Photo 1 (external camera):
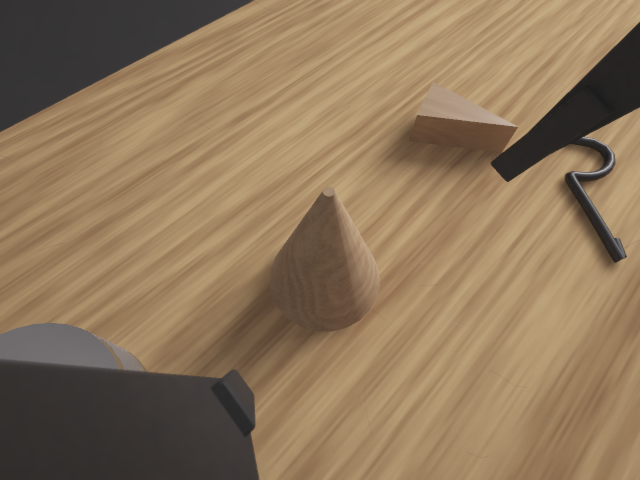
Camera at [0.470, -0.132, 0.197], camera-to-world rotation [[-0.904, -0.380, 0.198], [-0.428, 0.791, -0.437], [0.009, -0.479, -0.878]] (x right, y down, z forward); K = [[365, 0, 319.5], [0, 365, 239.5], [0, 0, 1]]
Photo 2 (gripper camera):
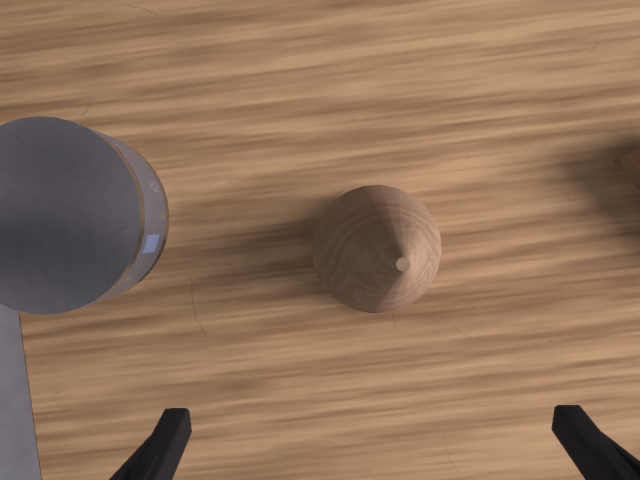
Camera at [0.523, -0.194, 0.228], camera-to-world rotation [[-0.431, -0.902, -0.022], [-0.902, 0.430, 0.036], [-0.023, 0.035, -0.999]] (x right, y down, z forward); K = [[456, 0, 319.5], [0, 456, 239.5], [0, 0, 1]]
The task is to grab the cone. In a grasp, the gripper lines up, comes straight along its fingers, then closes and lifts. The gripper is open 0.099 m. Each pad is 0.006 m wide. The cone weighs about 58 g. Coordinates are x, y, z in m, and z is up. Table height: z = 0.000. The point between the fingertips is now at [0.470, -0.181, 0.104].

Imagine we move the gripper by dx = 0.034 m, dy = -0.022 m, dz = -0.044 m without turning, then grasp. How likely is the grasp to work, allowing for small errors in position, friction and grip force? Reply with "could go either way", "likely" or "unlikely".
likely

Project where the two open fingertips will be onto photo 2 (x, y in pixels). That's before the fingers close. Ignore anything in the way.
[238, 261] and [508, 257]
